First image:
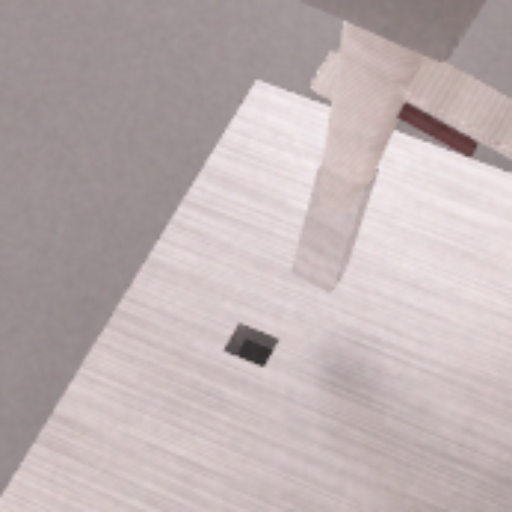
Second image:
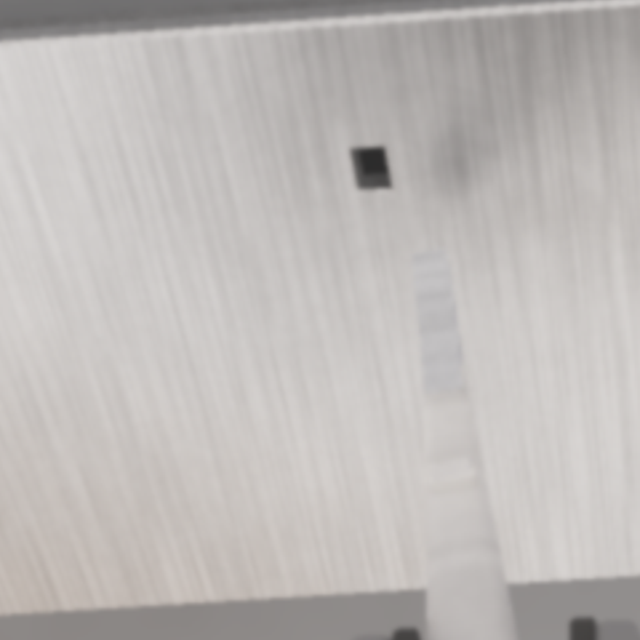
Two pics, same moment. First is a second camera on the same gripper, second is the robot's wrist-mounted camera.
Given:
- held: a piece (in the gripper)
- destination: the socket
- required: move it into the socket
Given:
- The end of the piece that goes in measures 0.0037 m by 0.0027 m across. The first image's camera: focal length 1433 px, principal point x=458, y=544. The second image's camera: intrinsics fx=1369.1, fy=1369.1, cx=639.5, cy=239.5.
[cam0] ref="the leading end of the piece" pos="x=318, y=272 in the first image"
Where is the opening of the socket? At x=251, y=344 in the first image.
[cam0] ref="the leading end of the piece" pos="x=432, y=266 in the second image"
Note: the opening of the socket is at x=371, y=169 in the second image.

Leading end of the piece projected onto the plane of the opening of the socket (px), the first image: x=330, y=316
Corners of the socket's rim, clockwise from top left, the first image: x=239, y=322, x=279, y=338, x=263, y=366, x=223, y=349
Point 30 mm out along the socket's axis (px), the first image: x=164, y=125
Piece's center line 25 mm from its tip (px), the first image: x=378, y=67
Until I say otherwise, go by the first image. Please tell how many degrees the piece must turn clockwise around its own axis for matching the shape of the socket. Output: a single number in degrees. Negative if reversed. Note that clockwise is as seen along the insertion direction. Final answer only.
0
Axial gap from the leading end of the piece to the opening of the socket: 7.3 mm
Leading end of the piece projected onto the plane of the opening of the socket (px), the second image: x=442, y=219
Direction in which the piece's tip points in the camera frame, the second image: [-0.18, -0.69, 0.70]
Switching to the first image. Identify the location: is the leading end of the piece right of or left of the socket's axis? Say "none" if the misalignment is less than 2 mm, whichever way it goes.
Right
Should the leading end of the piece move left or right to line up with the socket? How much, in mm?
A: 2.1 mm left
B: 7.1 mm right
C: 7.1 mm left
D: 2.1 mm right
C
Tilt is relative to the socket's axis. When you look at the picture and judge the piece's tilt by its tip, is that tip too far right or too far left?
The tip is too far left.
